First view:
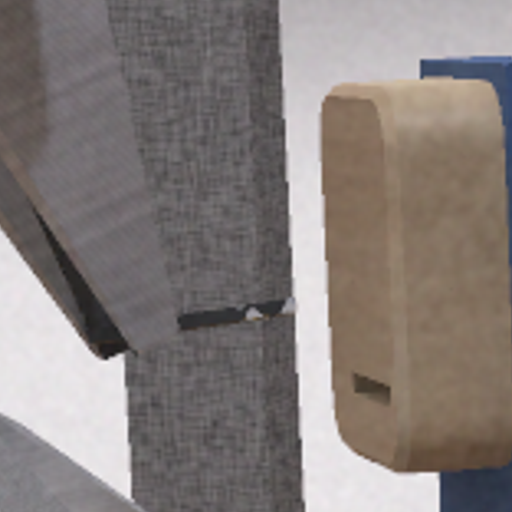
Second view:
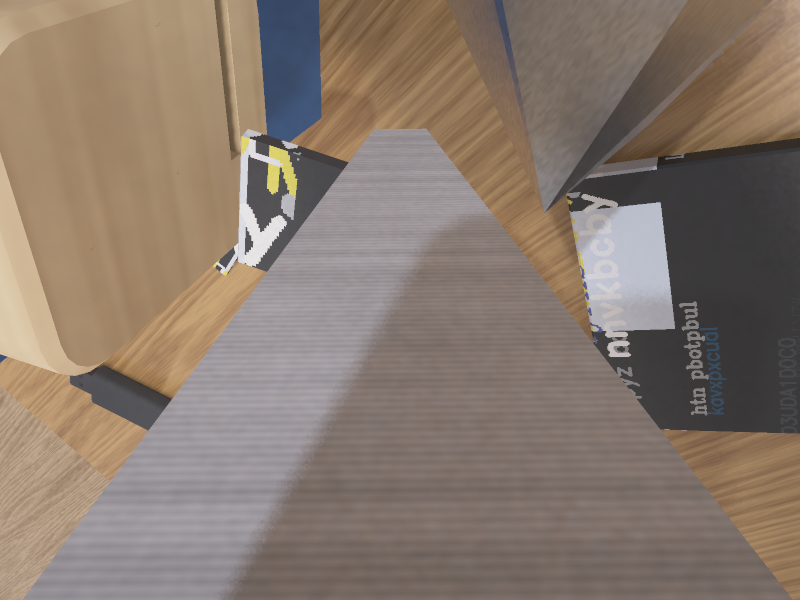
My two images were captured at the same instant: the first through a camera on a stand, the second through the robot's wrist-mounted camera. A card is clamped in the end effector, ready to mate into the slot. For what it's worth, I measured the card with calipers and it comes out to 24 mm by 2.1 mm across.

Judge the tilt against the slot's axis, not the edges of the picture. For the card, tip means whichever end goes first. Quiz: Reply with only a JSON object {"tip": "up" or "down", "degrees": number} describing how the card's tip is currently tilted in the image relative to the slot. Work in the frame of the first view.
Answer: {"tip": "up", "degrees": 5}
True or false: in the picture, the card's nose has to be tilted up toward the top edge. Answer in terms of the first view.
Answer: False
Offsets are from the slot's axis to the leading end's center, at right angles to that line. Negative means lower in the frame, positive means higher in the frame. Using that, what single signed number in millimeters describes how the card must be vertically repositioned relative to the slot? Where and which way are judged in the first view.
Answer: -14 mm
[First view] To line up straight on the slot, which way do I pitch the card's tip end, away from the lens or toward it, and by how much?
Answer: Away from the lens, 11°
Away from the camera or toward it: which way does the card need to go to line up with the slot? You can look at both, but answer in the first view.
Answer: toward
